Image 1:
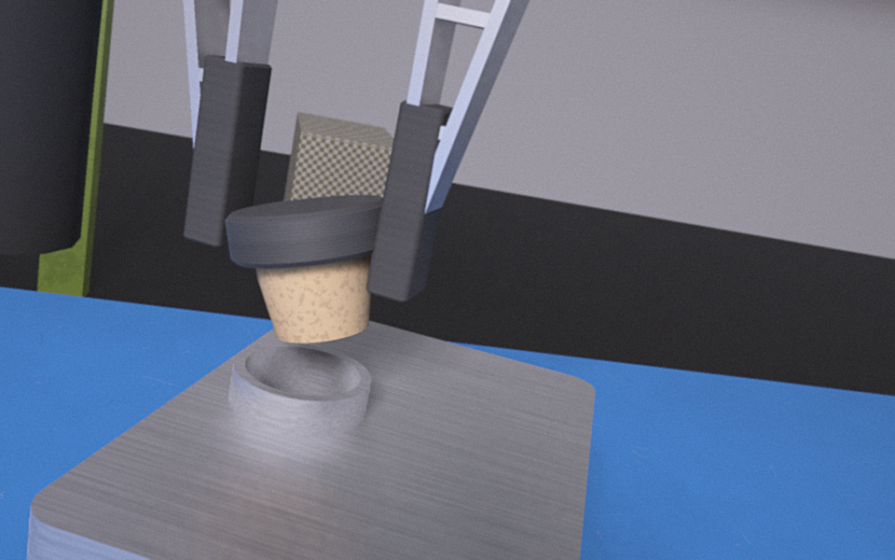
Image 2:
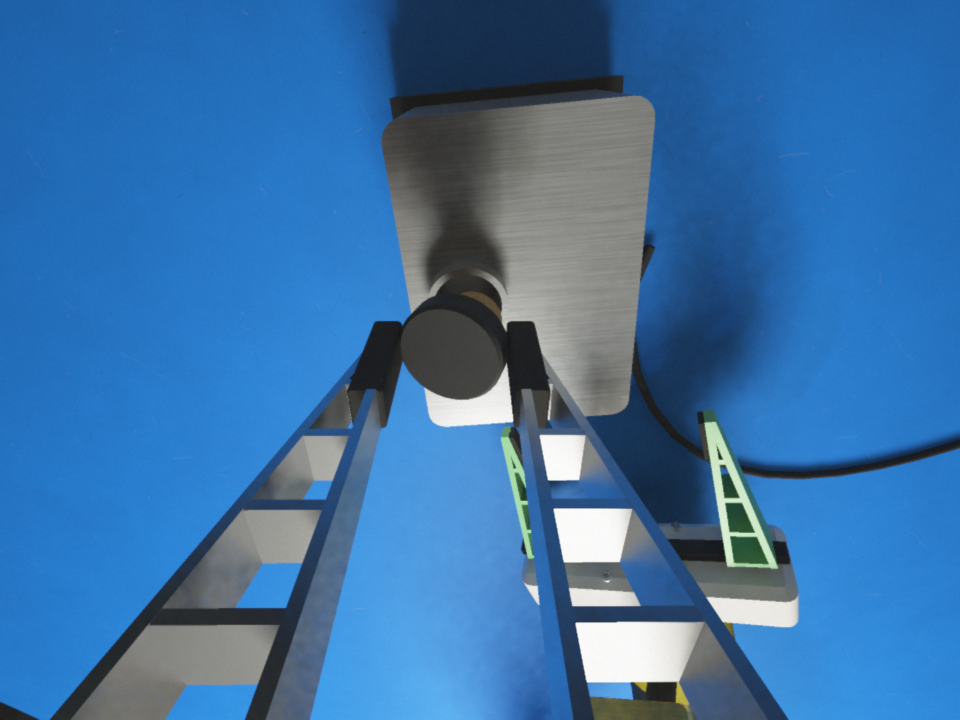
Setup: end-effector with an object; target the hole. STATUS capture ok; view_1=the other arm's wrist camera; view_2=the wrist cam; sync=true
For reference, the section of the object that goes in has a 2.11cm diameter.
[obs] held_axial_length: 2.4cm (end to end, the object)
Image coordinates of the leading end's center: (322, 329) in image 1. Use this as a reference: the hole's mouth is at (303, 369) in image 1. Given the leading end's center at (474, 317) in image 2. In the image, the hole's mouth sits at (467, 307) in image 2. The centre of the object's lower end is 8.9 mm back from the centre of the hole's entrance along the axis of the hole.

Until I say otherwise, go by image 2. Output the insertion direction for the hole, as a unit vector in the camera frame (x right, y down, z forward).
[-0.01, -0.52, 0.86]
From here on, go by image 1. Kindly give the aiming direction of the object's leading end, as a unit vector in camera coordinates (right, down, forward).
[0.09, 0.98, 0.20]
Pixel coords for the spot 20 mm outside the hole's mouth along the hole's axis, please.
(320, 271)
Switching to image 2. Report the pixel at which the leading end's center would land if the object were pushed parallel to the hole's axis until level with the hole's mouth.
(474, 305)
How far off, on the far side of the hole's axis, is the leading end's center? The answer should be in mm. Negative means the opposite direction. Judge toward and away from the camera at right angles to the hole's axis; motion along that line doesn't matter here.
-0.6
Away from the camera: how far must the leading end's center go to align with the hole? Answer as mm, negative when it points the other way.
0.6
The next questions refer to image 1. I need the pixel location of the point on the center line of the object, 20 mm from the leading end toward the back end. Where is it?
(309, 224)
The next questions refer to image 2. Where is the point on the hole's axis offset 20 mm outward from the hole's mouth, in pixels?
(466, 336)
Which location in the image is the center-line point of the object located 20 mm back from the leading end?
(452, 349)
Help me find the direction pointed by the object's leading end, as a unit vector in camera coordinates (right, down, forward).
[0.29, -0.51, 0.81]
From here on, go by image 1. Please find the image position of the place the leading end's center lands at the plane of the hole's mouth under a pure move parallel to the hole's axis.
(315, 372)
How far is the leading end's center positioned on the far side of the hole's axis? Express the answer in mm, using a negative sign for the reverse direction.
-0.4
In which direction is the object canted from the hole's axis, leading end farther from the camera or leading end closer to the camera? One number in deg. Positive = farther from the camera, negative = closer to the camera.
-6
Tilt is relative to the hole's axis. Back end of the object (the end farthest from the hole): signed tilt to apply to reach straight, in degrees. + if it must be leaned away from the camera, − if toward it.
-6°
